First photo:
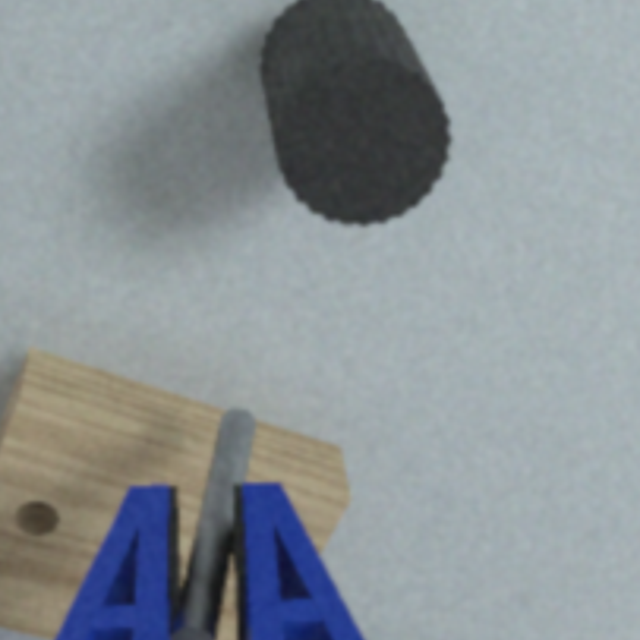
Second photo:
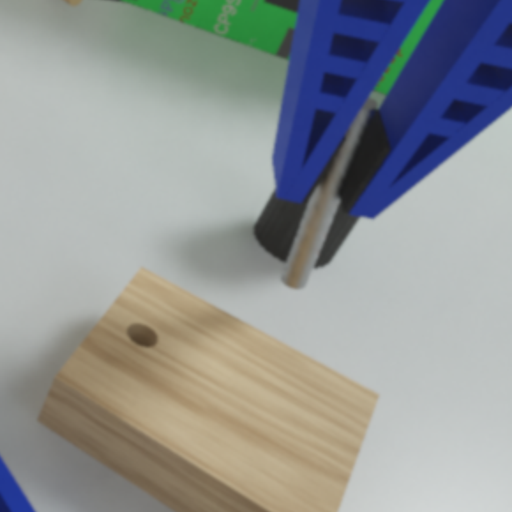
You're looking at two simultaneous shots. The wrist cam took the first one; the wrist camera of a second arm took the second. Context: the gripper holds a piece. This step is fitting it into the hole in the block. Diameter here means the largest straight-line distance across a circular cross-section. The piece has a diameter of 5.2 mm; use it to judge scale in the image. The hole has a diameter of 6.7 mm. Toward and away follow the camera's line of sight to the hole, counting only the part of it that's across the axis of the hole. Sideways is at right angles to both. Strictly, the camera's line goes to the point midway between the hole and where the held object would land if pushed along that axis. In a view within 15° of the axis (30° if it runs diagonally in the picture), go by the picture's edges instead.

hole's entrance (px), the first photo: (36,518)
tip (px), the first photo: (238,423)
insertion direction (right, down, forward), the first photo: [-0.12, -0.54, 0.83]
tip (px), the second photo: (293,281)
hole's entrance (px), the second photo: (142,335)
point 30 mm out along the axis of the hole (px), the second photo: (194,231)
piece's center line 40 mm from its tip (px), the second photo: (352,128)
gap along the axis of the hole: 0.74 cm
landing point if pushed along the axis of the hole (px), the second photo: (279,304)
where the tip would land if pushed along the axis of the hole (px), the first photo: (235,395)

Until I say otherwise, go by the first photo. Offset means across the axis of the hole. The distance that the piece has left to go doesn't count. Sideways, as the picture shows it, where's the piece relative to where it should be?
Too far right

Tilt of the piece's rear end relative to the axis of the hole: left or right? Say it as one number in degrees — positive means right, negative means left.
-9

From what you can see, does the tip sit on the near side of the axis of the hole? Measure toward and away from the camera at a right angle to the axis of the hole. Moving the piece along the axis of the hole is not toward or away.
yes

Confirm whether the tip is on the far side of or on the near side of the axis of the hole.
near side
